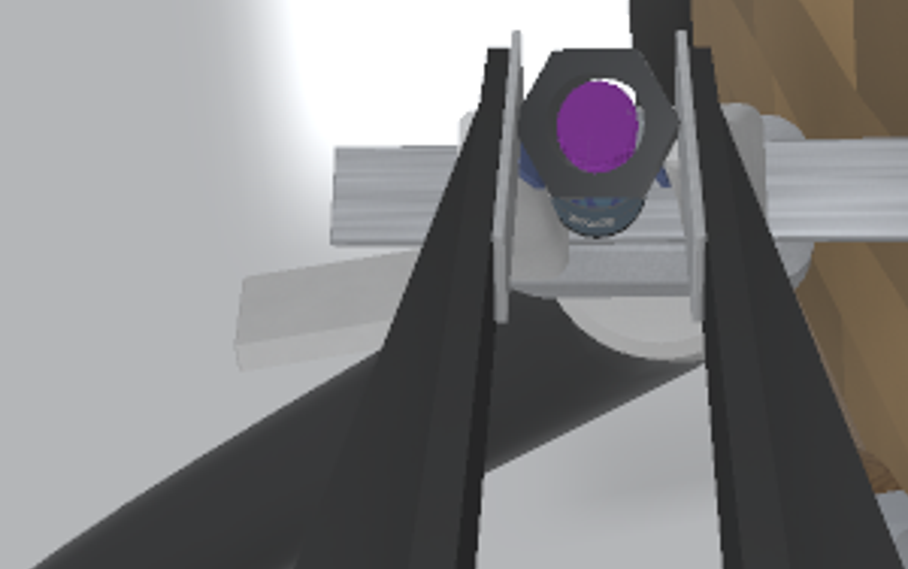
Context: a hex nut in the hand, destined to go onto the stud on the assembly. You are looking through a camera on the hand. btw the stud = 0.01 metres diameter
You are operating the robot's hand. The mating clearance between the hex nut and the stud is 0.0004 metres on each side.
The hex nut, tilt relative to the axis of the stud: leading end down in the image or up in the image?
Up
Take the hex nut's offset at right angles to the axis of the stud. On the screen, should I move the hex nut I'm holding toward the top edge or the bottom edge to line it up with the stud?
top
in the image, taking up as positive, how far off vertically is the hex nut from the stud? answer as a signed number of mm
-1.1 mm
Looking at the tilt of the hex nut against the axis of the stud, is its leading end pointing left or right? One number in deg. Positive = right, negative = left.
6.5
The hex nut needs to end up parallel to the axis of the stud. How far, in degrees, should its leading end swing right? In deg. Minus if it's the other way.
-6.5
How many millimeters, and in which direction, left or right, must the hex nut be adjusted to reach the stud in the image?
0.8 mm, left
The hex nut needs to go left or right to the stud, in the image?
Left
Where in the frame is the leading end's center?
(603, 126)
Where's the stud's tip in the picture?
(596, 121)
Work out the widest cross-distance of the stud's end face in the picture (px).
83
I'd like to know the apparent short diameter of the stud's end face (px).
82
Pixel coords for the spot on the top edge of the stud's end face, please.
(596, 80)
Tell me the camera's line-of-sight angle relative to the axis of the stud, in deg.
8.9
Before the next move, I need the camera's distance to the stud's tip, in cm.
18.1 cm
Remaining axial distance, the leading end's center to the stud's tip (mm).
Can't tell exactly from nearly end-on: probably 1 to 20 mm. A look from the side would settle it.
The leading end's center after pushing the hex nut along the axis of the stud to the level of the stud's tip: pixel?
(603, 131)
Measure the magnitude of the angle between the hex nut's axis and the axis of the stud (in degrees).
8.7
